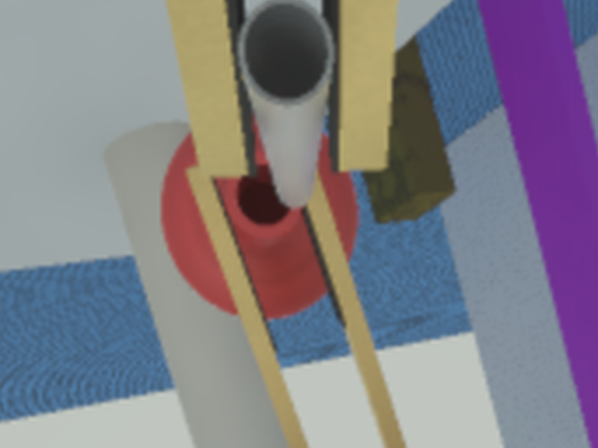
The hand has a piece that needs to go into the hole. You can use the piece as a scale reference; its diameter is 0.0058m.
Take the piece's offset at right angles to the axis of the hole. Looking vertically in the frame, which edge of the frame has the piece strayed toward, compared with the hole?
The top edge
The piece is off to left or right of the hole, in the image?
Right
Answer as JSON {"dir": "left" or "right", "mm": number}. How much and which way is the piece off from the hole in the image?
{"dir": "right", "mm": 4.8}
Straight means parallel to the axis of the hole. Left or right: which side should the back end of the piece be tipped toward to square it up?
Right
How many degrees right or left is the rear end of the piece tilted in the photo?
3° left.
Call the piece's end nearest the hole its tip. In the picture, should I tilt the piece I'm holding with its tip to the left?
Yes
